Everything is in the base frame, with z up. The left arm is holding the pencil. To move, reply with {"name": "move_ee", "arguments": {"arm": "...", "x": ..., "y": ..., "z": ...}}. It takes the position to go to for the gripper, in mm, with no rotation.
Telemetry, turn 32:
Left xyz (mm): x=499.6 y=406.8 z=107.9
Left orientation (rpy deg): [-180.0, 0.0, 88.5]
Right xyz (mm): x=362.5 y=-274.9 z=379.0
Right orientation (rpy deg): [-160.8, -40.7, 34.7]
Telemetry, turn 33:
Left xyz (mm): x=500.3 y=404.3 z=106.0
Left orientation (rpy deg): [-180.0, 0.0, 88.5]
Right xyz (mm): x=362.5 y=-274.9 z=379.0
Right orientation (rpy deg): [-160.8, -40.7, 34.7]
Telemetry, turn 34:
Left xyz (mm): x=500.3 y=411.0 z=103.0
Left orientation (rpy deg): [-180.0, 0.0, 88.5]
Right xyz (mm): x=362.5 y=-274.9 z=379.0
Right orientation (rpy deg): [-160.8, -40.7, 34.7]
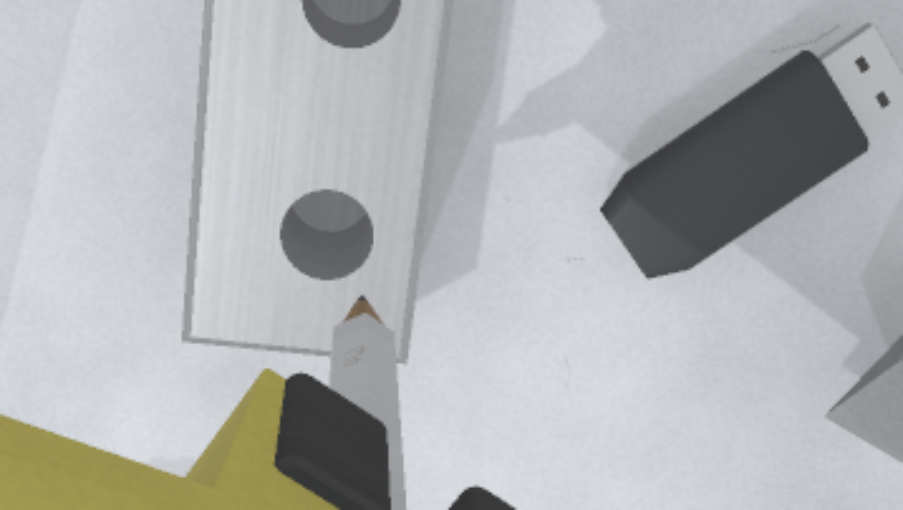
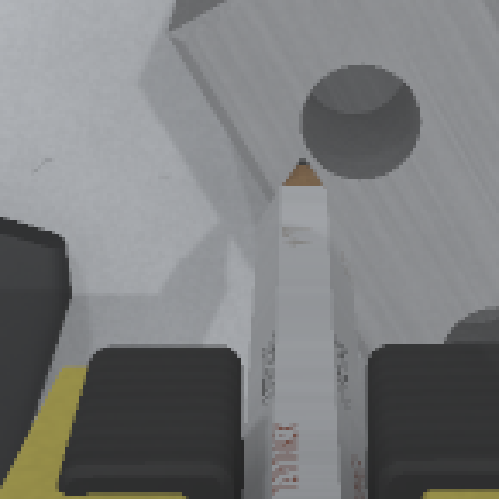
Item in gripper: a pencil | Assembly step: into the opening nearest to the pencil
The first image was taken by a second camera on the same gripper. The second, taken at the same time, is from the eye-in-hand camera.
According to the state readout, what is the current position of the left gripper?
x=500.3 y=411.0 z=103.0

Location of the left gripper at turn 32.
x=499.6 y=406.8 z=107.9
